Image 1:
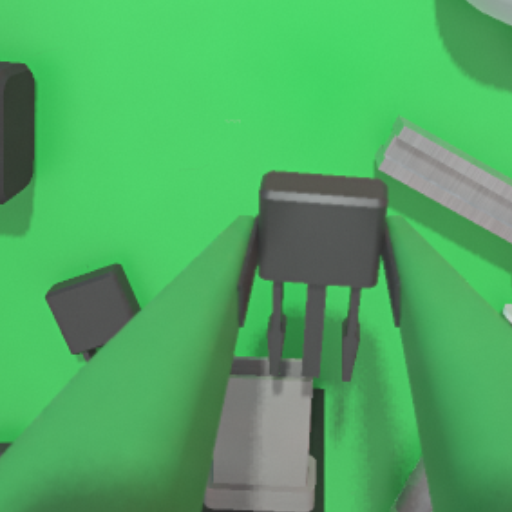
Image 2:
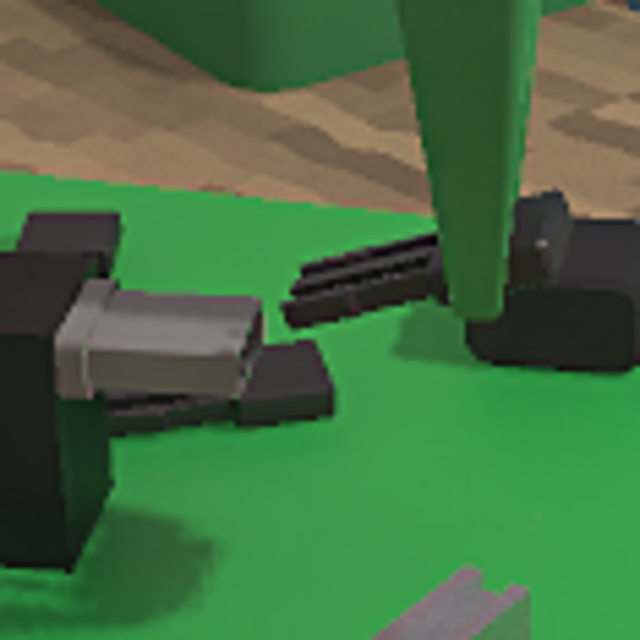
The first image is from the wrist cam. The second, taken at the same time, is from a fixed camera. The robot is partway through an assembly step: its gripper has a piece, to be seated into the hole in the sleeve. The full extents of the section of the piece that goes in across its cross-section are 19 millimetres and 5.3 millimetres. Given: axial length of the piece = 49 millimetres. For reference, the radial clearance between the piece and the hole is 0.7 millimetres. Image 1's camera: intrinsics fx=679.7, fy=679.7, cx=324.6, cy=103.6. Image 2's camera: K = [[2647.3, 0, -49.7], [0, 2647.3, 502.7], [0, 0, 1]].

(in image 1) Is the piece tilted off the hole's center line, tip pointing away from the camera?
Yes
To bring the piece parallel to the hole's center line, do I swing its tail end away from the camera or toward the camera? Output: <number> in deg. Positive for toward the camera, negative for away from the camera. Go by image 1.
-18
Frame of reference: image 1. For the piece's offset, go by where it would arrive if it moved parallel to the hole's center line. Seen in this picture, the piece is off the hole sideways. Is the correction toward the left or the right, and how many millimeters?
Toward the left, 10.4 mm
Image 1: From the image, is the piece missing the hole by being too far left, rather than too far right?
No
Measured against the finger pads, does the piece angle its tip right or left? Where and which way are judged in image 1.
Left
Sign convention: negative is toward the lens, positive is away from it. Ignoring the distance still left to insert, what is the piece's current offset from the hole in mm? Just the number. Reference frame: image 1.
-17.1
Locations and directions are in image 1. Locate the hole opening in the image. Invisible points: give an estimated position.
[265, 368]
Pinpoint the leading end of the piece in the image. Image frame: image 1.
[311, 368]
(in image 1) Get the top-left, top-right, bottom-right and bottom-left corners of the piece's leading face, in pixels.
[272, 355], [351, 361], [350, 382], [269, 375]
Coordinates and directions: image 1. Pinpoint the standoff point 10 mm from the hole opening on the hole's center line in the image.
[266, 330]
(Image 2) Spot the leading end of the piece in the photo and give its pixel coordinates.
[295, 297]
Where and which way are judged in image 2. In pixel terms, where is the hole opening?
[251, 347]
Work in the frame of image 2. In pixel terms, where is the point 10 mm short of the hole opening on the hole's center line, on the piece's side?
[304, 350]
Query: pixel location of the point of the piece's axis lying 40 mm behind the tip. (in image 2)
[511, 245]
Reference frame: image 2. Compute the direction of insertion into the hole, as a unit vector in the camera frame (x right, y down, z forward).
[-0.95, -0.07, 0.31]
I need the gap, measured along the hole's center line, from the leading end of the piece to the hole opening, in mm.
11.2 mm
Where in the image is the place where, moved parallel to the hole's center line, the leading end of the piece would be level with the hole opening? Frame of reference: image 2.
[233, 294]
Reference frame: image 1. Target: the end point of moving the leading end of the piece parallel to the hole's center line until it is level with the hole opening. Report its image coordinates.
[308, 414]
